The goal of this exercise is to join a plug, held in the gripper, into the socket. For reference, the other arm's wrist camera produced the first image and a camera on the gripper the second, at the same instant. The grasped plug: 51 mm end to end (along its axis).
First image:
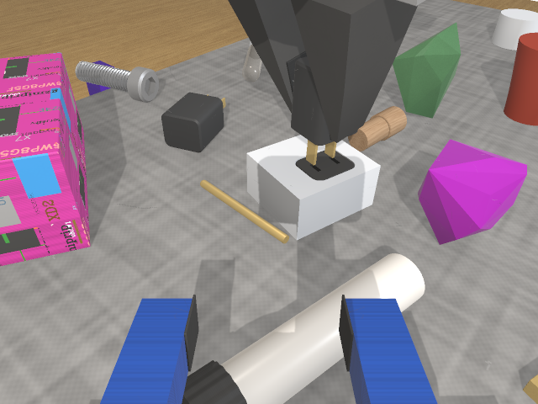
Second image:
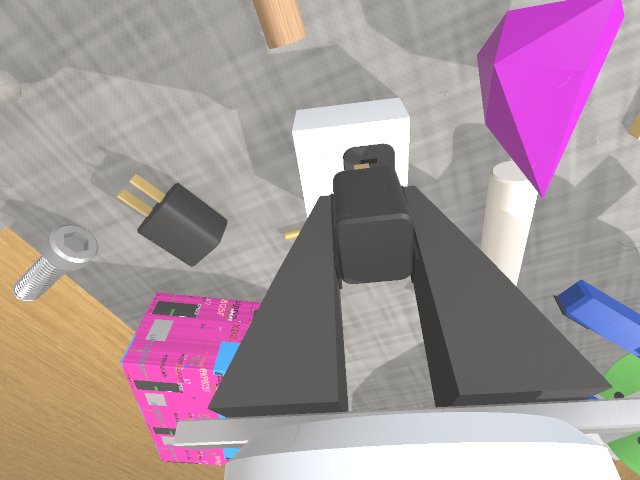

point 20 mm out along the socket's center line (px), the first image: (329, 129)
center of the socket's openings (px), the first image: (324, 163)
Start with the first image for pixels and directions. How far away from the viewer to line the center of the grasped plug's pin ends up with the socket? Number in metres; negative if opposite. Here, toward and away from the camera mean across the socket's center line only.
-0.0019
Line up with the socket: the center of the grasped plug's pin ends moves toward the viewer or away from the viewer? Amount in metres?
0.0019 m toward
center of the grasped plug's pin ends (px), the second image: (362, 178)
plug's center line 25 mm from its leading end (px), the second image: (367, 209)
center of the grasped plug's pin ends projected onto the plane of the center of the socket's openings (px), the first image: (319, 161)
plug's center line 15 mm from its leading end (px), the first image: (323, 133)
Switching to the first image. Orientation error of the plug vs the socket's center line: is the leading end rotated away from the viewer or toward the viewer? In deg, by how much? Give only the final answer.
1° toward
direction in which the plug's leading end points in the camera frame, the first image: [-0.03, 0.78, 0.62]
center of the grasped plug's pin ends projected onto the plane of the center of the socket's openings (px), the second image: (362, 177)
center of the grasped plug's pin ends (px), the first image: (320, 159)
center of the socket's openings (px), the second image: (369, 174)
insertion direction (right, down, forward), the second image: [0.02, -0.62, 0.78]
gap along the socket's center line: 0.0014 m
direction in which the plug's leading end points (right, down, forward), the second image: [0.02, -0.61, 0.79]
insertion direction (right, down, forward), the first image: [-0.02, 0.78, 0.63]
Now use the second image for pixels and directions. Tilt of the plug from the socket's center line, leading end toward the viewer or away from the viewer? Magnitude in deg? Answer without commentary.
1° away
